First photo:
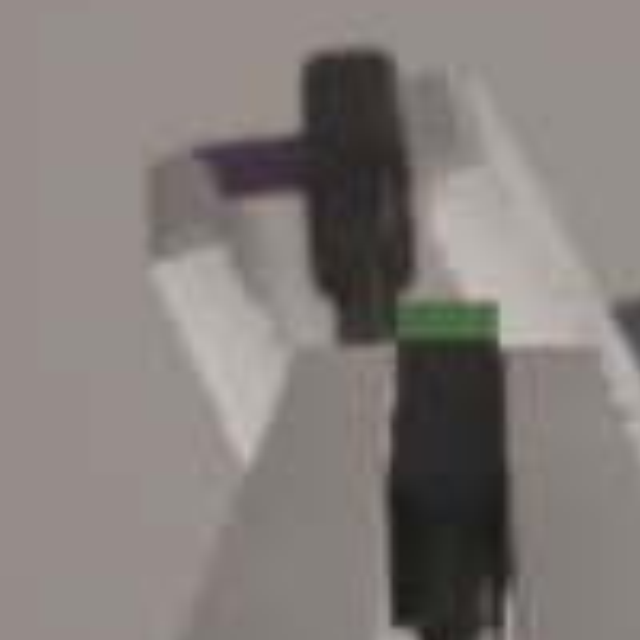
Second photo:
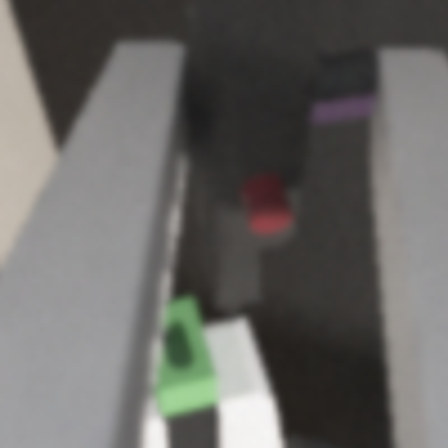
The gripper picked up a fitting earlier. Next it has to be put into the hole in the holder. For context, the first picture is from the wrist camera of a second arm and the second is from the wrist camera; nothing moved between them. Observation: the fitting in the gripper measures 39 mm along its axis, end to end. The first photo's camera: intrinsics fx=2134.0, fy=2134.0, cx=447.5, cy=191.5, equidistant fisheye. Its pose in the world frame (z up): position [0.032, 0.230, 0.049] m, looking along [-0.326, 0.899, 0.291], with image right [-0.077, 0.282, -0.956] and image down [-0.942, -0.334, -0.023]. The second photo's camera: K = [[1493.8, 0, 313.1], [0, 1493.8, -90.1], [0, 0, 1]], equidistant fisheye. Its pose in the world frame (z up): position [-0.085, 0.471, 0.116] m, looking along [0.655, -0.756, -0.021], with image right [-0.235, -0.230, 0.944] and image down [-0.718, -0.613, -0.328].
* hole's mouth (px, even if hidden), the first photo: (447,370)
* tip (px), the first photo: (367,326)
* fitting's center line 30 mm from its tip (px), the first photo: (355,161)
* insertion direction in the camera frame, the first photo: [0.00, 0.33, -0.95]
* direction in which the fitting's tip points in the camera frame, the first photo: [0.06, 0.36, -0.93]
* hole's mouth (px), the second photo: (175,343)
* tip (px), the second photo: (226,298)
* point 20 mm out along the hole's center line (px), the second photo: (168,241)
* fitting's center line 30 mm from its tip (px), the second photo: (246,99)
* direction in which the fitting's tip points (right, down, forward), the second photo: [-0.10, 0.72, 0.69]
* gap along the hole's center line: 7.4 mm
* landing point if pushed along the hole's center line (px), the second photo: (226,333)
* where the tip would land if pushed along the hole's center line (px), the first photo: (362,373)

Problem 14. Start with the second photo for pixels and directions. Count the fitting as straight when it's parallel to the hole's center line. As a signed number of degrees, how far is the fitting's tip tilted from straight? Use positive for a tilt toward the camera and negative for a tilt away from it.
+3.0°

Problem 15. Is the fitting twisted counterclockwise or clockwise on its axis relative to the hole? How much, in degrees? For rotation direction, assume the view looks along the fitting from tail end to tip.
clockwise, 3.3°

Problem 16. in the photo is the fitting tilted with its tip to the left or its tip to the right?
left

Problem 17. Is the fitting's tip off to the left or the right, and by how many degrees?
The left, 3.0°

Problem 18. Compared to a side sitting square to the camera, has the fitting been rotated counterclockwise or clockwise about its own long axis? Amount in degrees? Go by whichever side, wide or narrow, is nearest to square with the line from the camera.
counterclockwise, 17.6°

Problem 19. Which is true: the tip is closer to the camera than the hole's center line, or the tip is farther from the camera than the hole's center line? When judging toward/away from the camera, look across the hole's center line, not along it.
farther

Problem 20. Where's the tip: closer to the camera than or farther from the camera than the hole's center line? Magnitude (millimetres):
farther, 1.0 mm

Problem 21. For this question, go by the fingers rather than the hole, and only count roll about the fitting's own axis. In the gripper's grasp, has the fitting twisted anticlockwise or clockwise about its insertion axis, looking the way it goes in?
Anticlockwise

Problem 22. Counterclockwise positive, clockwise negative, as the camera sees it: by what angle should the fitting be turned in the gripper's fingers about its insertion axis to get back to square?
-15.2°

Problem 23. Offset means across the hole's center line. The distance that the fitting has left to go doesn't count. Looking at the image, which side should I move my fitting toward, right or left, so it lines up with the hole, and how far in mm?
Left, 5.0 mm

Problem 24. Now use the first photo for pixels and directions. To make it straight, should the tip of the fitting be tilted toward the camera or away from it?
The tip should be tilted 2.0° toward the camera.

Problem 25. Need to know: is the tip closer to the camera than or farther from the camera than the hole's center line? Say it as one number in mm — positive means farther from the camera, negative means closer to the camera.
0.5
